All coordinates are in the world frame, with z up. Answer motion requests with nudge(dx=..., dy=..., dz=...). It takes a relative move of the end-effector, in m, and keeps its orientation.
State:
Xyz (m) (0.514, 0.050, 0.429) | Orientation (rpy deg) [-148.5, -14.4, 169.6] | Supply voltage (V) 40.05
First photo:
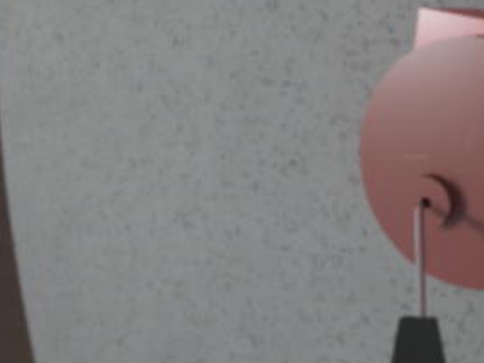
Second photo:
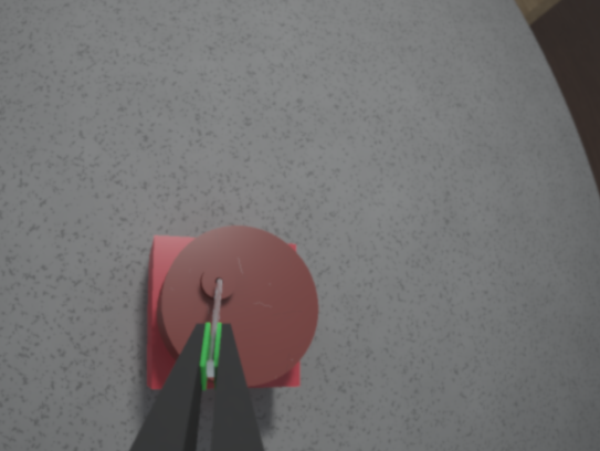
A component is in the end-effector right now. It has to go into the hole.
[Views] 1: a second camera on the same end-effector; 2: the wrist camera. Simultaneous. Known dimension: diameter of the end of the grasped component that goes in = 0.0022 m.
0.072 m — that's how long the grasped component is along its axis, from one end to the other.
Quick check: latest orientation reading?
[-148.5, -14.4, 169.6]
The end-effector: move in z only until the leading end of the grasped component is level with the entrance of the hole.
nudge(dx=0.000, dy=0.000, dz=-0.002)
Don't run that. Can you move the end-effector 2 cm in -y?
nudge(dx=0.000, dy=-0.020, dz=0.000)
